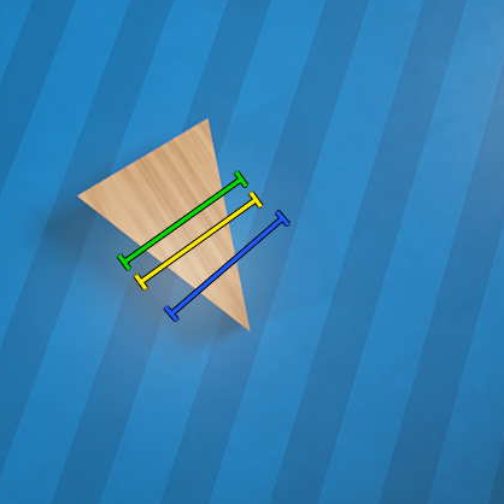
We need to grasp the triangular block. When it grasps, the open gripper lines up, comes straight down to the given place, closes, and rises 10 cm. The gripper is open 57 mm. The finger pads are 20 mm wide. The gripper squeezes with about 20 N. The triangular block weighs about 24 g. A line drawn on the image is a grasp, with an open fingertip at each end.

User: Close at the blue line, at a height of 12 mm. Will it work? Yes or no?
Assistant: Yes
